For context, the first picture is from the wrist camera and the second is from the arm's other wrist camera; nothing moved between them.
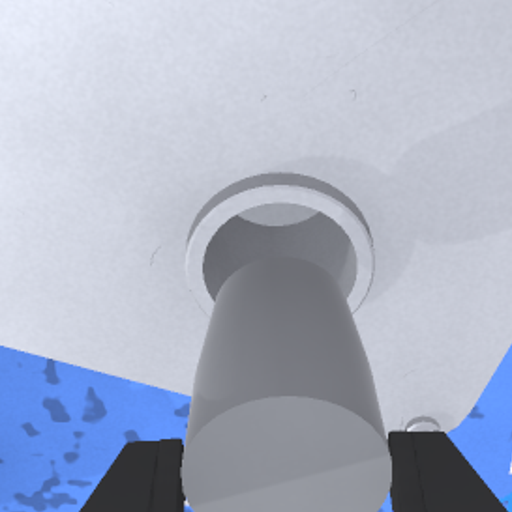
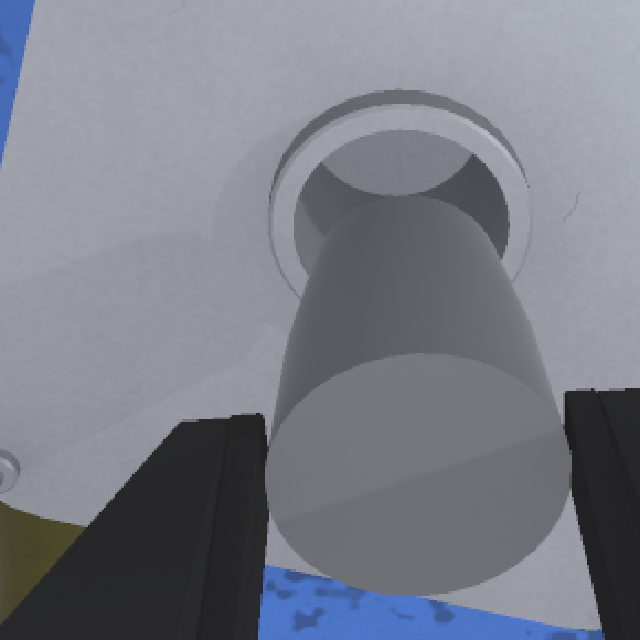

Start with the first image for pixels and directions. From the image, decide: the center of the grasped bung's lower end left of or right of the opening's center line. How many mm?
0.1 mm left
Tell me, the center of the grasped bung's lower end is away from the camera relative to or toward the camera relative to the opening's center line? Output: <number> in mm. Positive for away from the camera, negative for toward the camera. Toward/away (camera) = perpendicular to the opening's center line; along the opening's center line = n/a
0.0
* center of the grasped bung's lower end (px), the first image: (280, 312)
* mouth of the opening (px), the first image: (280, 269)
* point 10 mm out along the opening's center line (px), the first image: (281, 313)
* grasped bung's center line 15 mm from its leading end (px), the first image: (283, 390)
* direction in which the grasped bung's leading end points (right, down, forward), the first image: [-0.01, -0.51, 0.86]
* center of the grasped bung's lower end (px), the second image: (406, 279)
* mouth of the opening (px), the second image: (402, 229)
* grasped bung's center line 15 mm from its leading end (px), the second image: (412, 373)
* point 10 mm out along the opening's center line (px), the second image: (405, 281)
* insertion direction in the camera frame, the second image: [-0.09, -0.50, 0.86]
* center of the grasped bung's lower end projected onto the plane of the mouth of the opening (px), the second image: (403, 229)
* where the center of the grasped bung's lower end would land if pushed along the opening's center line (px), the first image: (279, 269)
